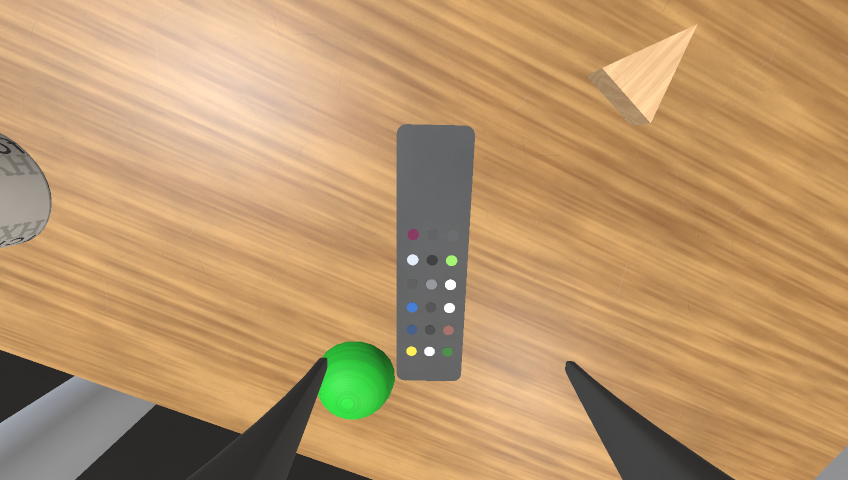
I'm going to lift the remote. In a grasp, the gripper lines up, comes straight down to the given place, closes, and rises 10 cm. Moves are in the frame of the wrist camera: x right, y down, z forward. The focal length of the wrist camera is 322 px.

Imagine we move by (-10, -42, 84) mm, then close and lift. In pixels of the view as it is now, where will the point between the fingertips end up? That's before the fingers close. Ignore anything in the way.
(422, 247)

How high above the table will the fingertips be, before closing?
9 mm

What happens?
It's held firmly, and lifts cleanly.

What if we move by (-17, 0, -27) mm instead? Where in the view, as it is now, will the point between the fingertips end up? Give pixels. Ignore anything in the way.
(396, 399)

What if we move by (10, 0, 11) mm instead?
(468, 353)
